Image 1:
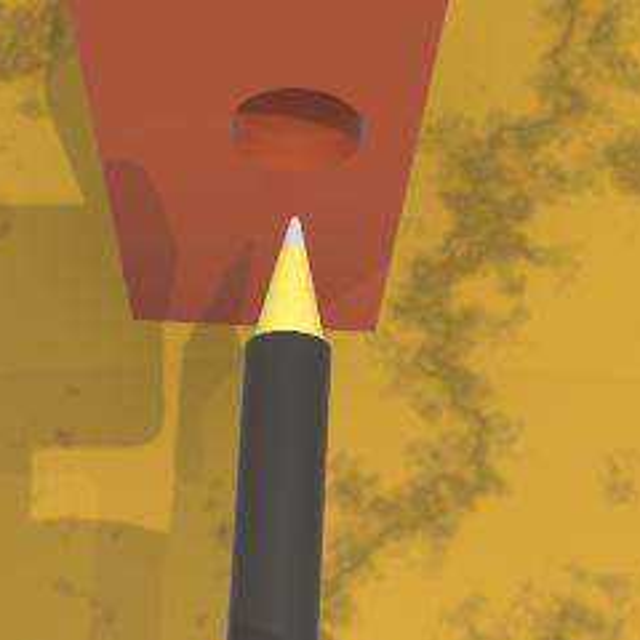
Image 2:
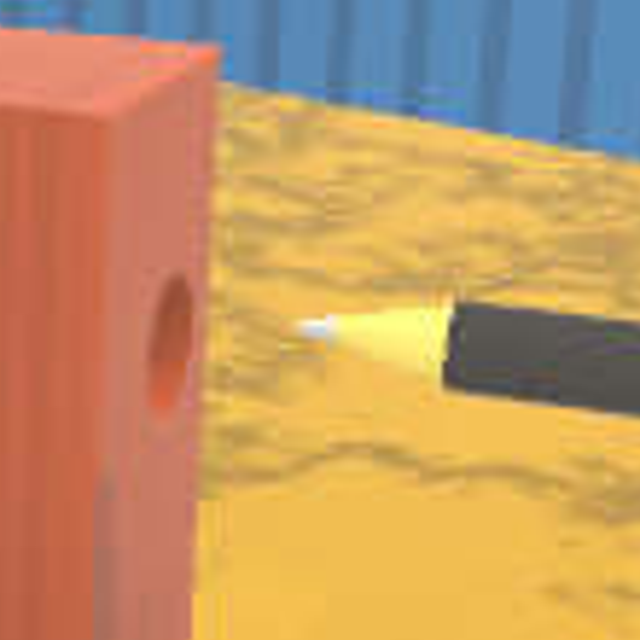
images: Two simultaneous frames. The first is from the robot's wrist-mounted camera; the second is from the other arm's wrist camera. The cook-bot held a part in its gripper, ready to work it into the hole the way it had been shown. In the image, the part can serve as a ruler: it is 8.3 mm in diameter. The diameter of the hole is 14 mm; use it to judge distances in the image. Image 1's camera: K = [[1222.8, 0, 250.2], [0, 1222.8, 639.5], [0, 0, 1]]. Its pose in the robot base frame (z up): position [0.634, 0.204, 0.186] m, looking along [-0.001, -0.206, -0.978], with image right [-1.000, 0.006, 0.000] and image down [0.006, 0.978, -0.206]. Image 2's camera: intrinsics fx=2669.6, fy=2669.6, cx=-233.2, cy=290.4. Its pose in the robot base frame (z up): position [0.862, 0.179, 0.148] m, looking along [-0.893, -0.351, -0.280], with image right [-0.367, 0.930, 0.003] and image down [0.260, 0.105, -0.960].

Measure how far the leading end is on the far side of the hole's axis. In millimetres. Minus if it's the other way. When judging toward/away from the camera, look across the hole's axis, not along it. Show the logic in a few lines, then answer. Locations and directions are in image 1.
Image 1: leading end at (295, 220), hole at (296, 132)
Image 2: leading end at (300, 326), hole at (170, 346)
Let g be the gap along the axis, d the offset away from image 1's camera, and s the offset to the right in image 1
s ≈ 0.3 mm
In image 1 it looks 7.8 mm out along the axis: 0.82 g + 0.57 d = 7.8
In image 2 it looks -3.4 mm across the axis (down is positive): 0.95 d - 0.31 s = -3.4
Solving: g = 11.9 mm, d = -3.5 mm
So: -3.5

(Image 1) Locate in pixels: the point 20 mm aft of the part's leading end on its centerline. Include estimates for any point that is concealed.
(284, 413)

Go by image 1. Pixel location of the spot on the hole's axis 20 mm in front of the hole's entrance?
(286, 313)

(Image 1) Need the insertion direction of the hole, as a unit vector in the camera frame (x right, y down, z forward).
[0.06, -0.98, 0.21]

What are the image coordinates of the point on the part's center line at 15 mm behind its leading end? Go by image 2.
(469, 347)

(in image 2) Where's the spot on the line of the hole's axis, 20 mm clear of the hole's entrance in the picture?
(387, 375)

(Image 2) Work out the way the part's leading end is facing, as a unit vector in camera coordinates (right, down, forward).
[-0.91, -0.12, 0.41]

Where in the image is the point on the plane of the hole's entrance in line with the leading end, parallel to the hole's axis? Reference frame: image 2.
(173, 309)

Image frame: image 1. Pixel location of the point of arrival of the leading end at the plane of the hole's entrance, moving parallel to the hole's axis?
(300, 111)
